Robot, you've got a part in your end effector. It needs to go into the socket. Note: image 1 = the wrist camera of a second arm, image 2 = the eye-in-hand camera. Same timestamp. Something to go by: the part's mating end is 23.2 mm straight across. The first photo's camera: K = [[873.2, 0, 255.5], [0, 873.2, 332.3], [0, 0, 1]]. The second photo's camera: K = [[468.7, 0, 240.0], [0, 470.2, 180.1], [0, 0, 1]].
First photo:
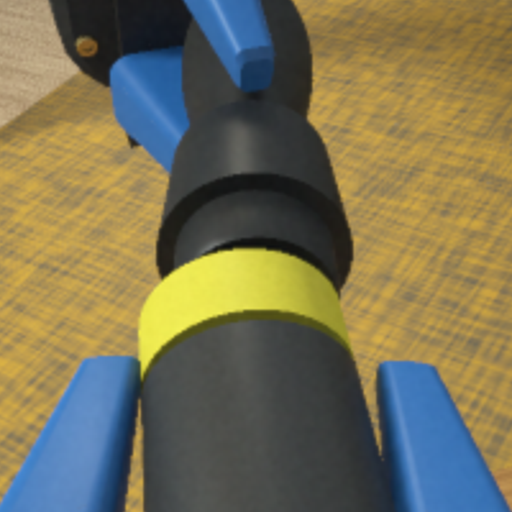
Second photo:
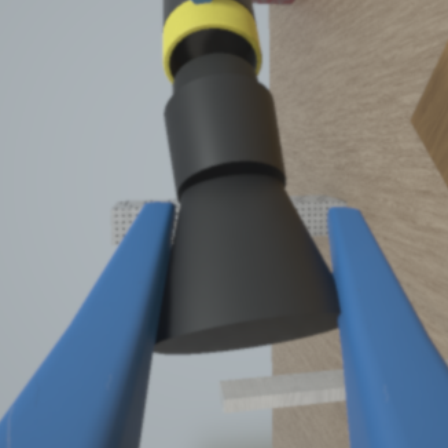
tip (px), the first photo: [256, 302]
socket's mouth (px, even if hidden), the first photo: [240, 326]
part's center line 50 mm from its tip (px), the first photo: [249, 123]
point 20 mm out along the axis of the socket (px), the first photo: [226, 232]
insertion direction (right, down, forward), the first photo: [0.11, 0.70, -0.70]
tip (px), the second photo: [215, 83]
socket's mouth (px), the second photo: [213, 65]
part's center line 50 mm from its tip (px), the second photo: [242, 257]
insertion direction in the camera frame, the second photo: [-0.10, -0.81, 0.58]
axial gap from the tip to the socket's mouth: 4.3 mm
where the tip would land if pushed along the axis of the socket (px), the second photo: [214, 72]
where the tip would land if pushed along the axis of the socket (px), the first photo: [260, 324]
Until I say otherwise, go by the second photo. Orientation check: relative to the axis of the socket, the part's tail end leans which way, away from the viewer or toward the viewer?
away
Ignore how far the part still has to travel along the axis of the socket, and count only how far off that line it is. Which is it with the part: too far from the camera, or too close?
Too far from the camera, 2.7 mm.
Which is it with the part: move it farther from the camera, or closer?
Move it closer to the camera, 2.7 mm.
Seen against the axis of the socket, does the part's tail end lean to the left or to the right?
right
